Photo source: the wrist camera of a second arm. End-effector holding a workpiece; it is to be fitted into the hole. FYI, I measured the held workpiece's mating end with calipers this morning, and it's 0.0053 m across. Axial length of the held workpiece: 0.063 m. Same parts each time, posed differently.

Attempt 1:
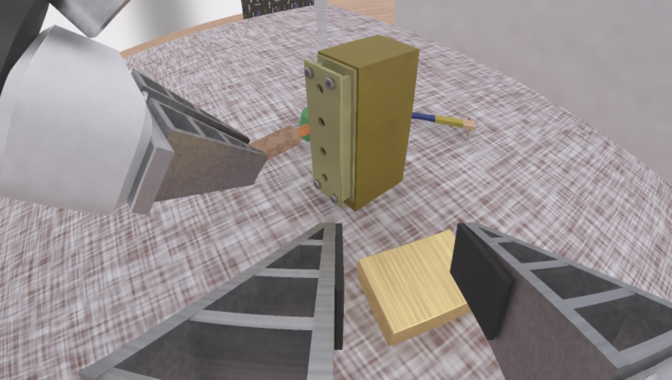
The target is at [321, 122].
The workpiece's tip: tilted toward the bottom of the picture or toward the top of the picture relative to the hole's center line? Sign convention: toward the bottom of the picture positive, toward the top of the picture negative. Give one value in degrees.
0
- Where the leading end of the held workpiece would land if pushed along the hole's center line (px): [321, 122]

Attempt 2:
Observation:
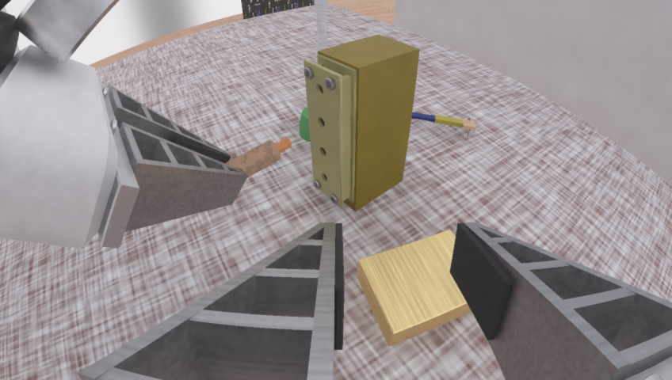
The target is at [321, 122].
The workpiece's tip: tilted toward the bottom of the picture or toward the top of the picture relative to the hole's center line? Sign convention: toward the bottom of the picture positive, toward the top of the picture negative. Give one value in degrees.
-2
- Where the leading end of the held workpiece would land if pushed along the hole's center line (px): [321, 126]

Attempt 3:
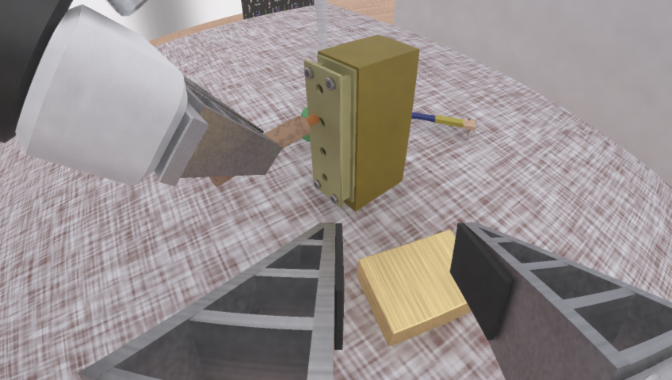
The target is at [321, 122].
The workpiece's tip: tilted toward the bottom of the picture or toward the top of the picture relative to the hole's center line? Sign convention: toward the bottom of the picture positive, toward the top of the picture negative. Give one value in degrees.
-3
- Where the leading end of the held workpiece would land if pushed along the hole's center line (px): [316, 117]

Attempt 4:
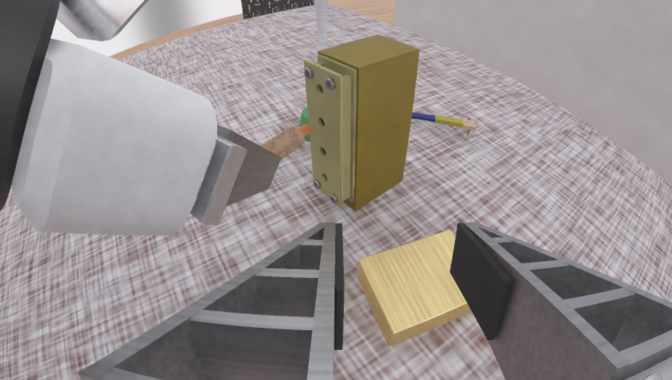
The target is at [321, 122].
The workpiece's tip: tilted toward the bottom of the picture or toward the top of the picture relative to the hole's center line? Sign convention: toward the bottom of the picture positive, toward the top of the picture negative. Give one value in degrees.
-7
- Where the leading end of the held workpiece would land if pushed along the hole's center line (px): [320, 122]

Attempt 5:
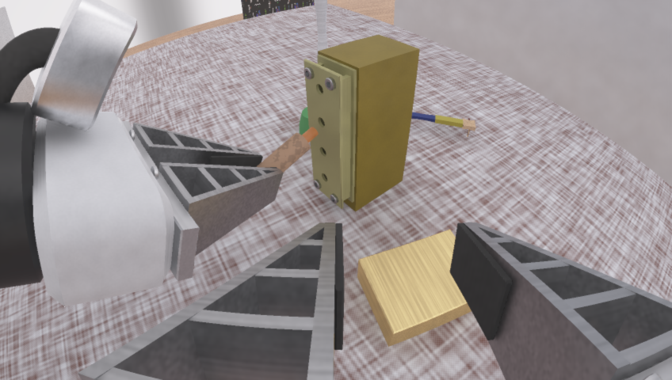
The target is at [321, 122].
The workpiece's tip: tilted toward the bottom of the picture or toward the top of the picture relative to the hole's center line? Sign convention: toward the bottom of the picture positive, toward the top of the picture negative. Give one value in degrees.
-14
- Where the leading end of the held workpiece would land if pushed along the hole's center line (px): [321, 127]

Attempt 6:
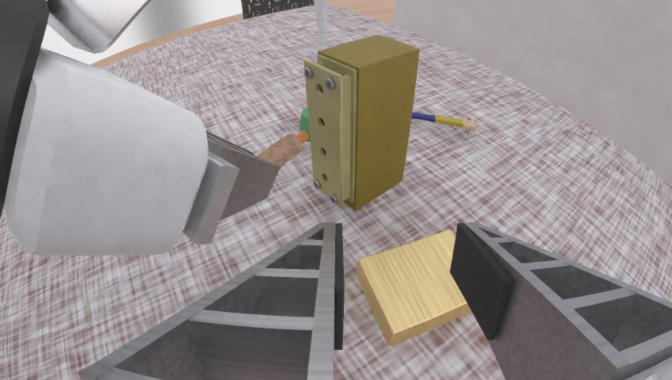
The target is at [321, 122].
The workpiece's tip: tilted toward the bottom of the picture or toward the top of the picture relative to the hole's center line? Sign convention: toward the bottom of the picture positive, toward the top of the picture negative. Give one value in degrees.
-8
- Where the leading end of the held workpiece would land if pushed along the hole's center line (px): [321, 127]

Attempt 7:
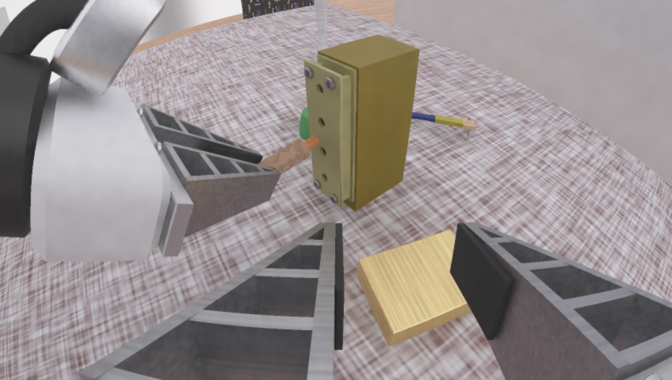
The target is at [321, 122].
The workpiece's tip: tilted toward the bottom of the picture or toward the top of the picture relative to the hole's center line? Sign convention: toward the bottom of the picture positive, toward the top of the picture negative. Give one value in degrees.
-5
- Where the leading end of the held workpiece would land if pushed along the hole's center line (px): [321, 137]

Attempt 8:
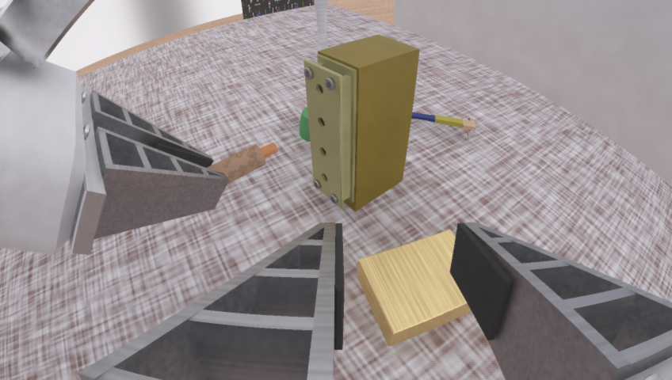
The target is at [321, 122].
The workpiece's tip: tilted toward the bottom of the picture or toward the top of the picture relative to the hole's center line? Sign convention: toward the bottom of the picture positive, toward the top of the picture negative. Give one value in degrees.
0
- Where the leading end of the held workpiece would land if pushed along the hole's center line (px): [322, 124]
